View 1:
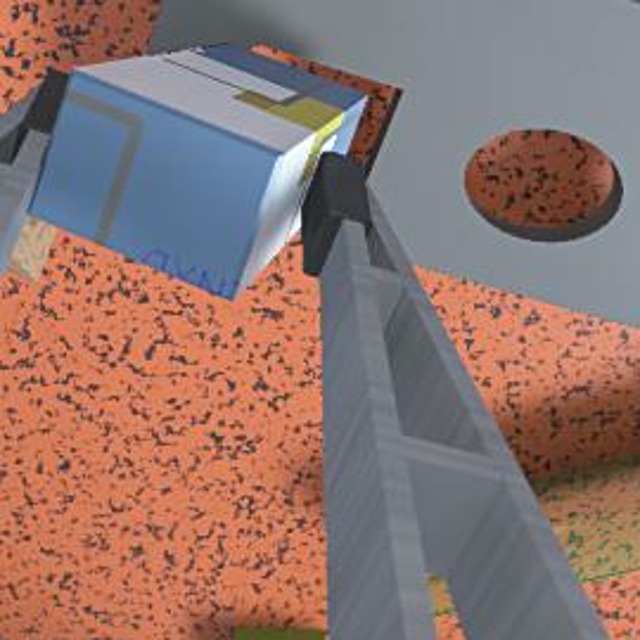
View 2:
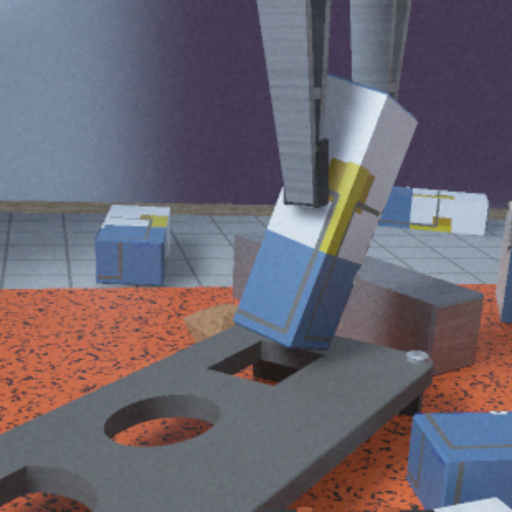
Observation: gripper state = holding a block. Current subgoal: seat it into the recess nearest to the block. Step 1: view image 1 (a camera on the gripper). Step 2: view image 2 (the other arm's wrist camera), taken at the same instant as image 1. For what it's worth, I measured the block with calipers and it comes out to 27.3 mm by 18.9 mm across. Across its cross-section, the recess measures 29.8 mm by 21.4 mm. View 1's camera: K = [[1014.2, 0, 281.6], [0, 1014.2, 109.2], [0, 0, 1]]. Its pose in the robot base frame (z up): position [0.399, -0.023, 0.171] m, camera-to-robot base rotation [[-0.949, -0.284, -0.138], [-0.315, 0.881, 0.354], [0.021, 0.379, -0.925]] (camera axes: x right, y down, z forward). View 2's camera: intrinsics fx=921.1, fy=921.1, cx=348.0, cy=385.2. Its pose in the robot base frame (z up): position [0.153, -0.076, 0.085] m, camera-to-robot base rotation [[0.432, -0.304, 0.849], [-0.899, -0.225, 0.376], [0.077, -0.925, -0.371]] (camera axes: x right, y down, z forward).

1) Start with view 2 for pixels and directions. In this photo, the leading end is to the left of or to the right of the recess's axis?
Right
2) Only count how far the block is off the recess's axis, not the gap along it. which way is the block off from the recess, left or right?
right
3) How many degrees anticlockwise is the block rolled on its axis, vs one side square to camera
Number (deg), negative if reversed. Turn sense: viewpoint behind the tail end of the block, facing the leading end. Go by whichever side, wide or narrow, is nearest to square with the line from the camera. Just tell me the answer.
-24
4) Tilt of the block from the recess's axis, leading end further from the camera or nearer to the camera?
Nearer
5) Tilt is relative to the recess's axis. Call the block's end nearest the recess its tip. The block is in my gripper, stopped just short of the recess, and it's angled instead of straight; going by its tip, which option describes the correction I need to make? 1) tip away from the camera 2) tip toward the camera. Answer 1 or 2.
1
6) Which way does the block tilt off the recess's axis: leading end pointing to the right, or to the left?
Left
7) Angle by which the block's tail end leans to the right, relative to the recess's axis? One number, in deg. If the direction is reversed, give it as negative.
+18
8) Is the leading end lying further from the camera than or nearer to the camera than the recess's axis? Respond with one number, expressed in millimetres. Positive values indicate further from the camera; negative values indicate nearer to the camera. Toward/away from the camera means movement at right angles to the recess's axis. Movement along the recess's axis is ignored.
+5.1
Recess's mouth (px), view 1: [311, 117]
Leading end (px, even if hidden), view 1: [281, 115]
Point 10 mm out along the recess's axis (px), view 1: [313, 138]
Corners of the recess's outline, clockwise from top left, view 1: [253, 43], [404, 89], [365, 186], [219, 144]
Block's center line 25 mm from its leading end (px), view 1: [248, 133]
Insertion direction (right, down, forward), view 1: [-0.02, -0.38, 0.93]
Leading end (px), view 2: [281, 337]
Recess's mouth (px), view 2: [267, 361]
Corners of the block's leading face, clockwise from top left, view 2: [235, 323], [275, 327], [325, 350], [288, 347]
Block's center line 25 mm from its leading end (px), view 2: [313, 255]
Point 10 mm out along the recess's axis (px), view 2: [268, 328]
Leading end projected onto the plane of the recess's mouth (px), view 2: [280, 356]
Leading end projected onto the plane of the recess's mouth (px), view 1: [281, 104]
